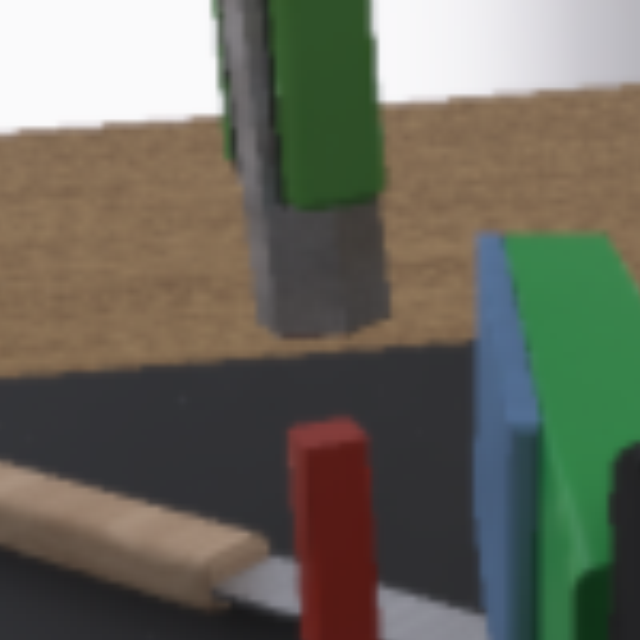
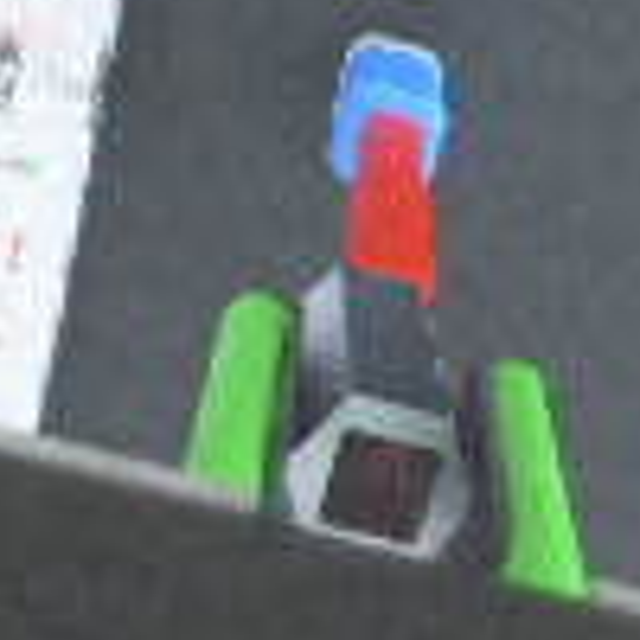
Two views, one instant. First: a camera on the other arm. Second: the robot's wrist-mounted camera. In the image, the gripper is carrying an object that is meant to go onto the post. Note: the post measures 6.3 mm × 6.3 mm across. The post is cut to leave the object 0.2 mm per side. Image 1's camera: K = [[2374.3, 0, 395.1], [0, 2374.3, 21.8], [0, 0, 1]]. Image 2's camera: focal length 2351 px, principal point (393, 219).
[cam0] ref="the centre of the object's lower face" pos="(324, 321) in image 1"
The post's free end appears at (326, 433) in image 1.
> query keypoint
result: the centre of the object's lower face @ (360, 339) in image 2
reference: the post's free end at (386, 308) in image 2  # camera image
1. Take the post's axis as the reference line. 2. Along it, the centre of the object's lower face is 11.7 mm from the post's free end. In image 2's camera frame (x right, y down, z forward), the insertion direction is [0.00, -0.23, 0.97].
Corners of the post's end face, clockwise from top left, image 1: (285, 428), (348, 417), (368, 437), (304, 449)
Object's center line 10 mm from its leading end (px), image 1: (313, 217)
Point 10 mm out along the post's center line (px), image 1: (319, 332)
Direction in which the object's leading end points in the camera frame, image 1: [0.10, 0.98, 0.14]
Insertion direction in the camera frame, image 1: [0.06, 0.98, 0.17]
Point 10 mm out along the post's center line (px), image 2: (386, 342)
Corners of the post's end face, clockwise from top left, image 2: (360, 262), (433, 283), (411, 353), (339, 332)
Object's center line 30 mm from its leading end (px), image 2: (375, 461)
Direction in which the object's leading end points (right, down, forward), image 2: [-0.05, -0.22, 0.97]
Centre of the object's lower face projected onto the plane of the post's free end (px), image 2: (361, 300)
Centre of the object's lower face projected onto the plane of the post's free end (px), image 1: (332, 440)

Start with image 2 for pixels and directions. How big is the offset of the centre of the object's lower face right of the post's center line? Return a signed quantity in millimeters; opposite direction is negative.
-2

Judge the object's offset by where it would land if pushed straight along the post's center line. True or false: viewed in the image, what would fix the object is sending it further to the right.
True

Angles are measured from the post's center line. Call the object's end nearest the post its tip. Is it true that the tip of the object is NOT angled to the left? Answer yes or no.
no

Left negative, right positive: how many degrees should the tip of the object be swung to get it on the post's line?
3°

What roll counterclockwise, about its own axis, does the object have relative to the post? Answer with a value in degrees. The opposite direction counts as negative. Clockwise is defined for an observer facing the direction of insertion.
1

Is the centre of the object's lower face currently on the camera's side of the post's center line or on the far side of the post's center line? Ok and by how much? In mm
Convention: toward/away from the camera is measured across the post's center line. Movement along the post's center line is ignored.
Camera's side, 1 mm

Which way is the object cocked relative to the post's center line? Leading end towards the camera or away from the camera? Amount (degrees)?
Away, 1°

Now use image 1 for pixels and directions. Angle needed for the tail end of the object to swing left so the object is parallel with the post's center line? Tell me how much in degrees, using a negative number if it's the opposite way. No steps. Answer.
-2
